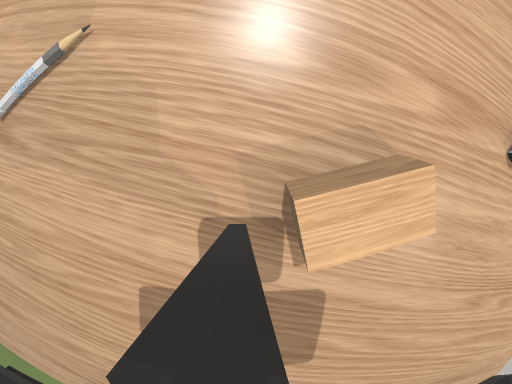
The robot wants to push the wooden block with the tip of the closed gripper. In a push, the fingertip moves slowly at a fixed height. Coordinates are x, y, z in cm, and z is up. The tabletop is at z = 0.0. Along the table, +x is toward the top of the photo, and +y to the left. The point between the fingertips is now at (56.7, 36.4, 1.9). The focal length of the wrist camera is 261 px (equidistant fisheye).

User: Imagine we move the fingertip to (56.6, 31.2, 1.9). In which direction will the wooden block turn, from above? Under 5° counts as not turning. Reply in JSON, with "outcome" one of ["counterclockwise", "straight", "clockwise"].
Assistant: {"outcome": "counterclockwise"}
